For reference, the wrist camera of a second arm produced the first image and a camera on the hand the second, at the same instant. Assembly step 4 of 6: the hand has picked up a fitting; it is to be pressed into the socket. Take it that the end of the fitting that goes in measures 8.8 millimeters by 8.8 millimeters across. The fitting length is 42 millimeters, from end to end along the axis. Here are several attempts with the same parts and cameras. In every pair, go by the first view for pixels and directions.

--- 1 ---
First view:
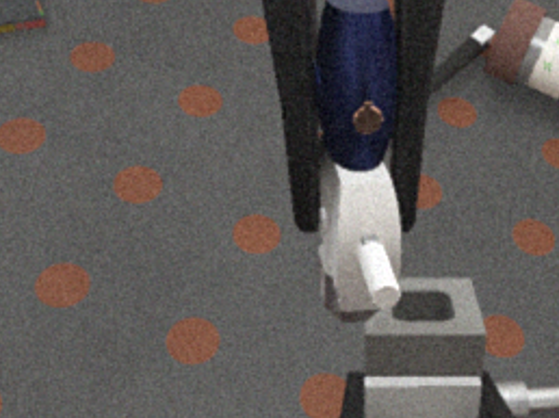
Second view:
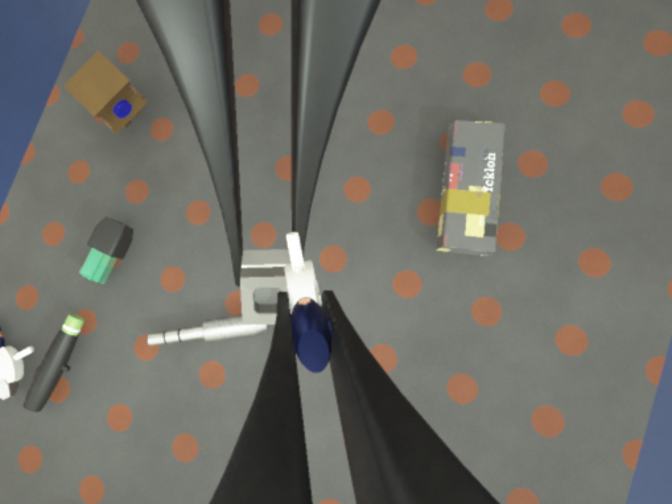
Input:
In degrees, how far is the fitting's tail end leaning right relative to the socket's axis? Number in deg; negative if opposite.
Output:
+1
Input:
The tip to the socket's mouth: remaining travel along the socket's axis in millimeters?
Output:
3 mm

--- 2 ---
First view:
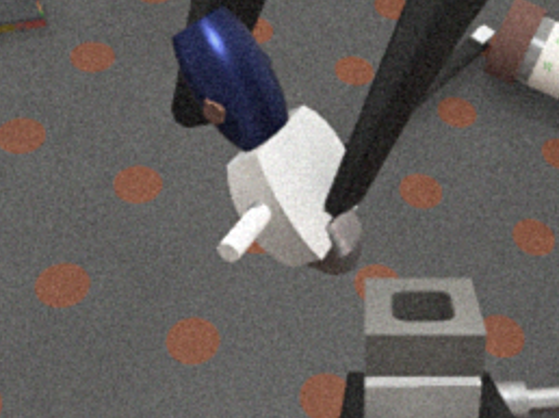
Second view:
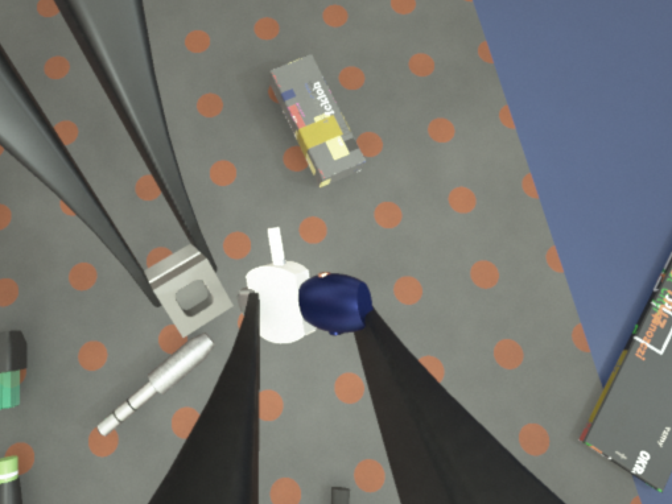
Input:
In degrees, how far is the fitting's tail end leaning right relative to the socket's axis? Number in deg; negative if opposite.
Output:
-28
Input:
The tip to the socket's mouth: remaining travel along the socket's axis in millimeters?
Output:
3 mm

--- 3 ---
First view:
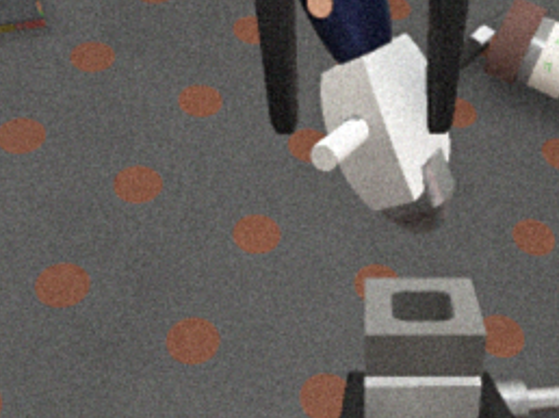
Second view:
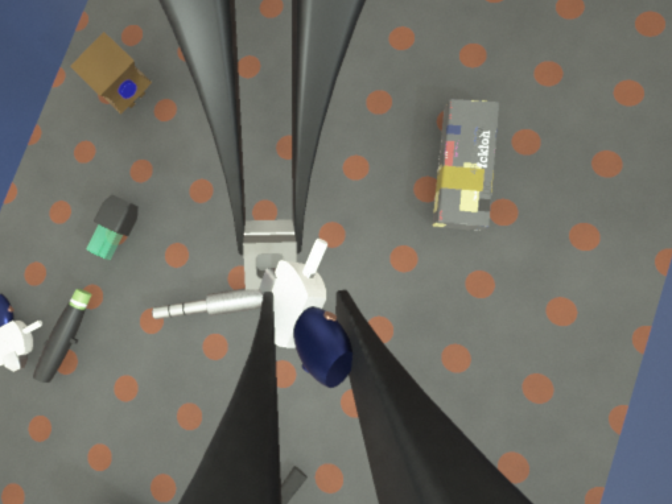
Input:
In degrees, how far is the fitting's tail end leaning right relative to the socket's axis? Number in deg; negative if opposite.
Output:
-22
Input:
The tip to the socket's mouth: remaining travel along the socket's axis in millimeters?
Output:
15 mm

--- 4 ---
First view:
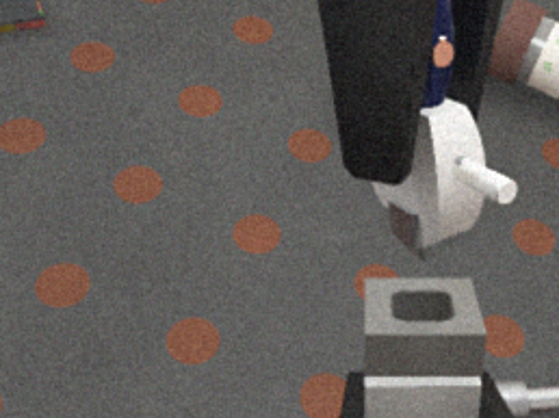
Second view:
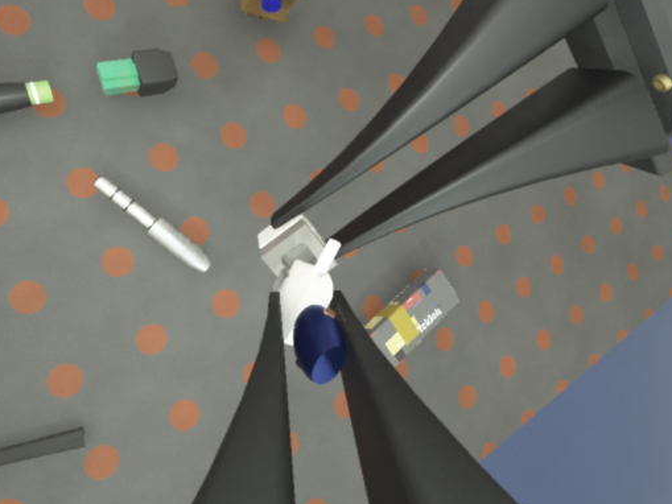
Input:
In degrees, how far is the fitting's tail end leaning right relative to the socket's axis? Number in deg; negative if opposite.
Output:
-6
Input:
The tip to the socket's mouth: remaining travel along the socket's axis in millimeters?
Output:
7 mm

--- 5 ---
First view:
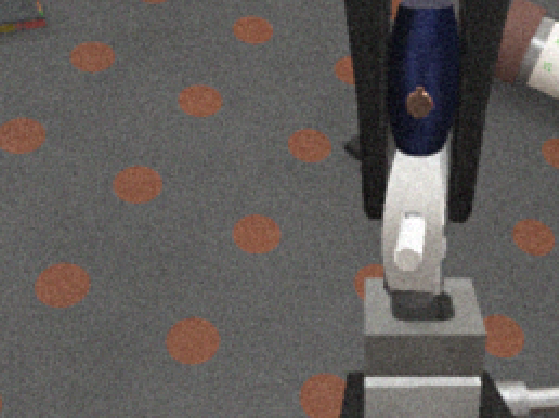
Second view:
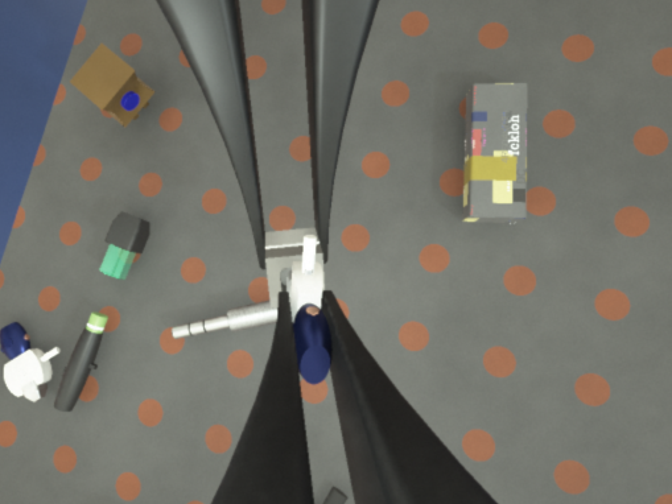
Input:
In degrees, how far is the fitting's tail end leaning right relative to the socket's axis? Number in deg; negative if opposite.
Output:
0
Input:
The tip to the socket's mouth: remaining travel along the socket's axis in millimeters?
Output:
2 mm
